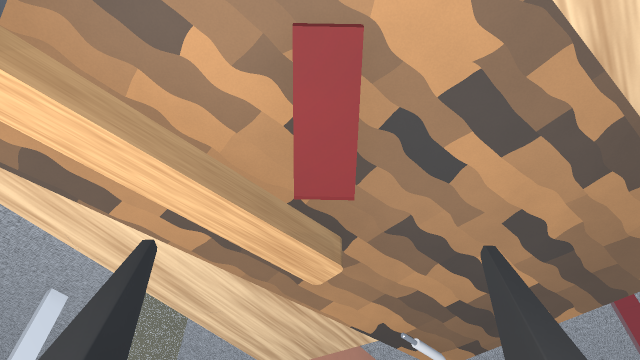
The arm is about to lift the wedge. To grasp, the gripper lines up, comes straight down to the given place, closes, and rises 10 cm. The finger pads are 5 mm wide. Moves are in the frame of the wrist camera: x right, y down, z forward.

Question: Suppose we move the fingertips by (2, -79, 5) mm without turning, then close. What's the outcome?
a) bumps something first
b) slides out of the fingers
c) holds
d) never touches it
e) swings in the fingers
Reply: d

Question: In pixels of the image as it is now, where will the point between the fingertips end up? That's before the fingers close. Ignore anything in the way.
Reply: (324, 18)

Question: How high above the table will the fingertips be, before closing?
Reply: 13 mm

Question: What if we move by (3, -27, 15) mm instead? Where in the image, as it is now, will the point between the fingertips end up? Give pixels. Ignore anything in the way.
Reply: (327, 167)

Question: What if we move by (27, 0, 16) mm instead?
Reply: (391, 239)

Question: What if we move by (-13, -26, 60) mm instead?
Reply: (292, 173)

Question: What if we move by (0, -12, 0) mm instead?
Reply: (318, 210)

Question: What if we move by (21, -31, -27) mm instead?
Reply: (397, 149)
